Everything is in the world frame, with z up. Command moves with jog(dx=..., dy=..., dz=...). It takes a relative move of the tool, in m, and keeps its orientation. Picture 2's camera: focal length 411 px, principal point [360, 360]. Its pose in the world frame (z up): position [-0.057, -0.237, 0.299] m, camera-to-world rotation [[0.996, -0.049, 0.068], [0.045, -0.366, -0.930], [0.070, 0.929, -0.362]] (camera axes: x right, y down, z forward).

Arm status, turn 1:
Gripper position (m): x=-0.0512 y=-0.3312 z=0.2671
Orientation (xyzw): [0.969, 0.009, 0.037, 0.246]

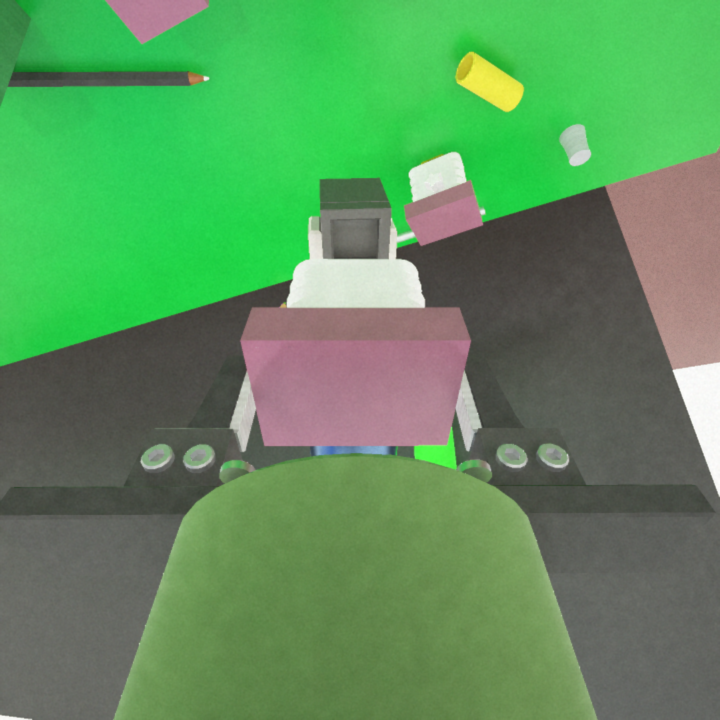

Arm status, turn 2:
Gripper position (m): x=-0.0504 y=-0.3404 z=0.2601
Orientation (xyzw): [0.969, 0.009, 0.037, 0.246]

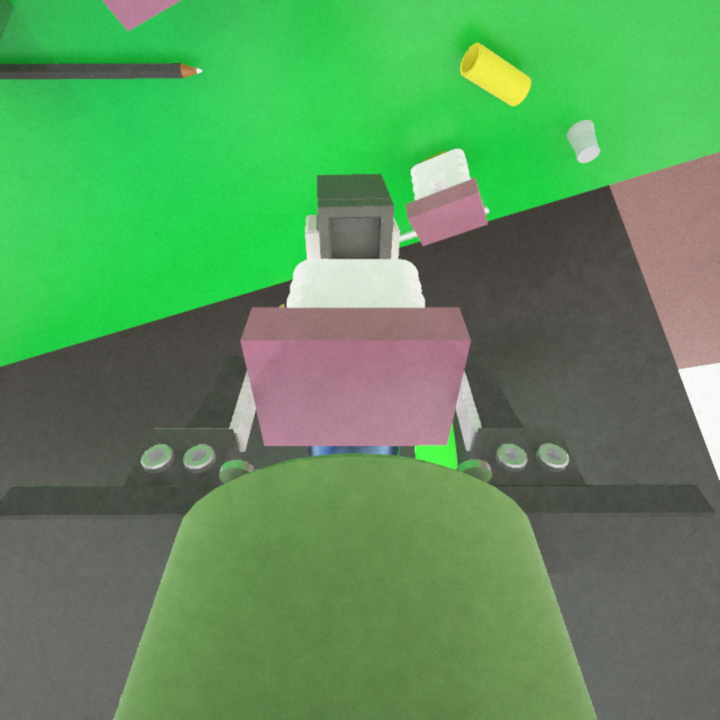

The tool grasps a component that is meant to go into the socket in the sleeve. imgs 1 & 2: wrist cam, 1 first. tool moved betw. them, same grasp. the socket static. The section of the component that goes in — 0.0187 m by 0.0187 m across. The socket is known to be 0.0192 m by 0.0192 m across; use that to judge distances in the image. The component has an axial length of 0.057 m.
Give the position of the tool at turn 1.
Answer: x=-0.0512 y=-0.3312 z=0.2671
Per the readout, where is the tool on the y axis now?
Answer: -0.3404 m
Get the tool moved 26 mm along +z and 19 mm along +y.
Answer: jog(dx=0.0000, dy=0.0190, dz=0.0260)
